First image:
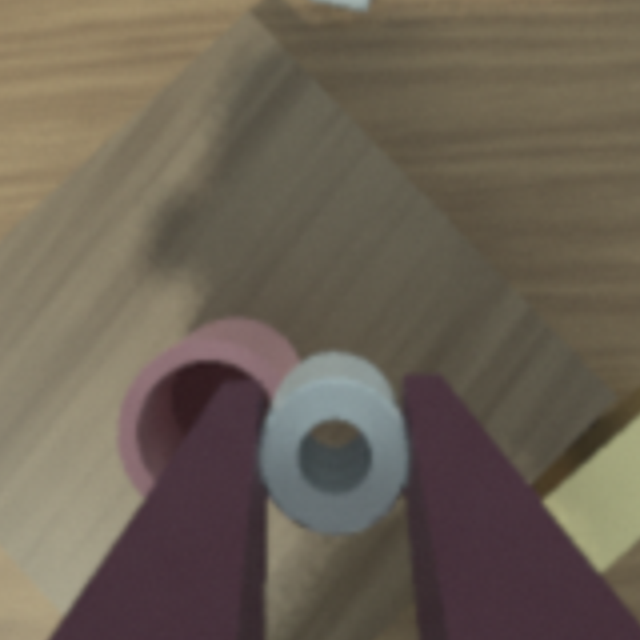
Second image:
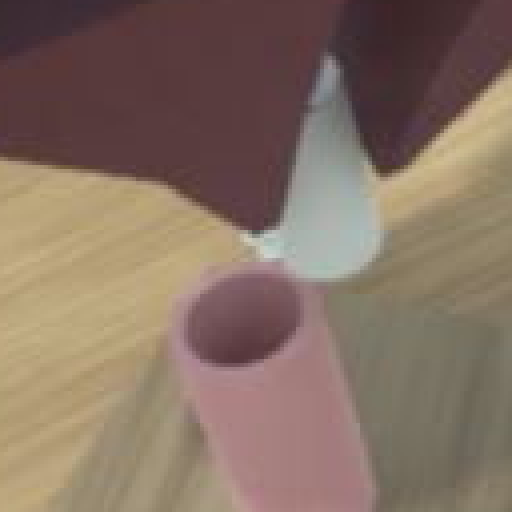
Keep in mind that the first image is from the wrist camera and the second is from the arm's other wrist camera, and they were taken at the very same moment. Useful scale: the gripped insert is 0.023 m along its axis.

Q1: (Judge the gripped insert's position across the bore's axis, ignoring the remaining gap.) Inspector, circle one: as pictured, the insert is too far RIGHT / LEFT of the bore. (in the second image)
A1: Right
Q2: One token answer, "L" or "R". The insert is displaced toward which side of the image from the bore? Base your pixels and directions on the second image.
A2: R
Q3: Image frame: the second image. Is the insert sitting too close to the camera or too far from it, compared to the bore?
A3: Too far
